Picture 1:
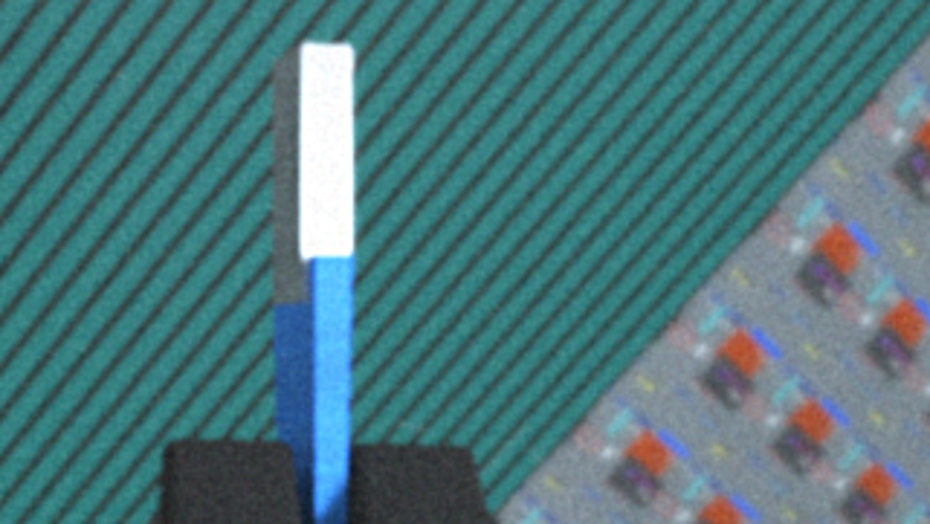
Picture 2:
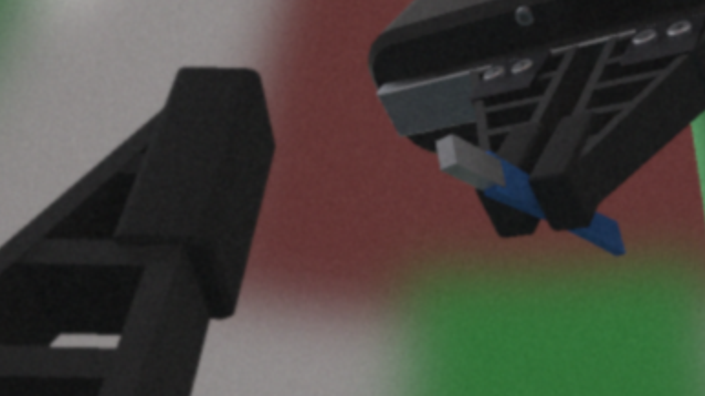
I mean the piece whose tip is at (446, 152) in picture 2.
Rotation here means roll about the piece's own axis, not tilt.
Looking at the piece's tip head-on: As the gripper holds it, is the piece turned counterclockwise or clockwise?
counterclockwise
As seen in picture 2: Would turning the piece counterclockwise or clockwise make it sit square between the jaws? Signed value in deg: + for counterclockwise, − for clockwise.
-13.3
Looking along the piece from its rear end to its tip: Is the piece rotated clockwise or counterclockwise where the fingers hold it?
clockwise
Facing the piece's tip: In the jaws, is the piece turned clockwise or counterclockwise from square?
counterclockwise
